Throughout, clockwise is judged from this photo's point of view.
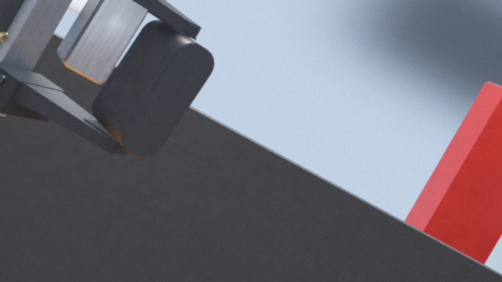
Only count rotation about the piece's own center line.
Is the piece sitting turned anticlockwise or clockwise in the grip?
clockwise
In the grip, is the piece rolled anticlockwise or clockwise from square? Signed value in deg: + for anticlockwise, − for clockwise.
-4.8
